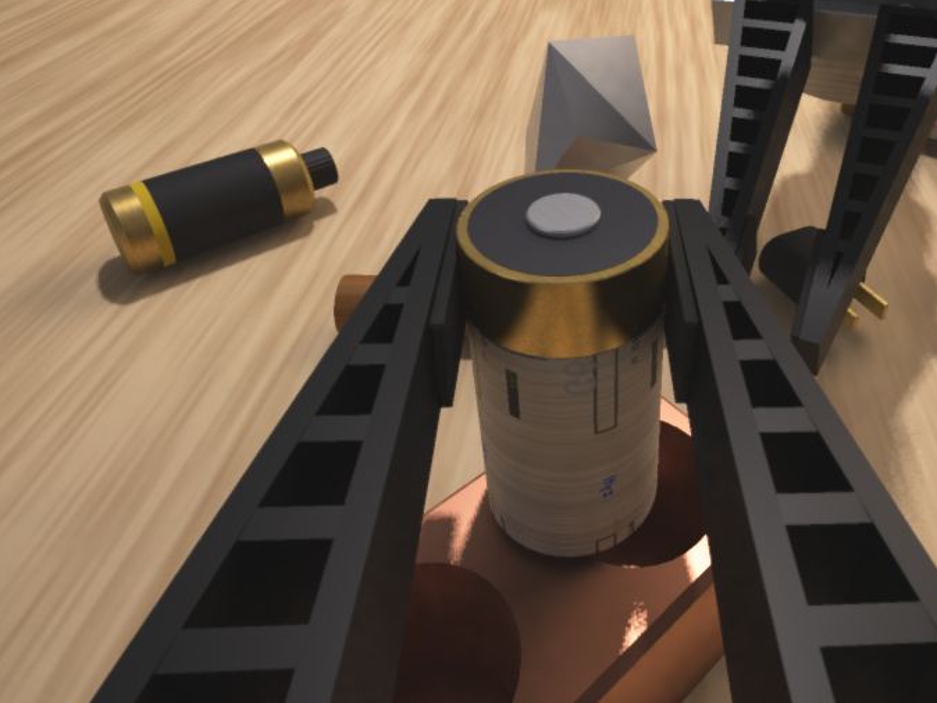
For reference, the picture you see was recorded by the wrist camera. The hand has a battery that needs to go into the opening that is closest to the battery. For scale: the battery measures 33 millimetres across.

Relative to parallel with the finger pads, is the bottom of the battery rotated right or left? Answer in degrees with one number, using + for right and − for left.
2
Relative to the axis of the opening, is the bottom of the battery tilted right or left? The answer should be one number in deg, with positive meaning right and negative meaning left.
1
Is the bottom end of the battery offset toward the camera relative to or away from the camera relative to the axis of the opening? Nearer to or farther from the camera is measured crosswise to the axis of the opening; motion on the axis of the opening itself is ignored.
Toward
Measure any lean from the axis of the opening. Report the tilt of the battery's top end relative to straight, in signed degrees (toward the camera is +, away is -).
-2°
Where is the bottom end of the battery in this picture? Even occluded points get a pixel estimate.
(572, 480)
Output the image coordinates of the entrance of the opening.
(631, 483)
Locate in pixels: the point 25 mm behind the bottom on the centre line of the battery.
(569, 387)
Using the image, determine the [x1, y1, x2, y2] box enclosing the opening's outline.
[543, 415, 719, 567]
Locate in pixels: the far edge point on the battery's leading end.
(577, 416)
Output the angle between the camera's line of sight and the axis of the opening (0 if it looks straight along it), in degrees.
37
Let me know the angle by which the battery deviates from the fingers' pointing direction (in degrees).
93
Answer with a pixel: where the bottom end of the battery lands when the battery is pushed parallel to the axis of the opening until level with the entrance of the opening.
(572, 485)
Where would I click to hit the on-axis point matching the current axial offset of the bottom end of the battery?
(632, 478)
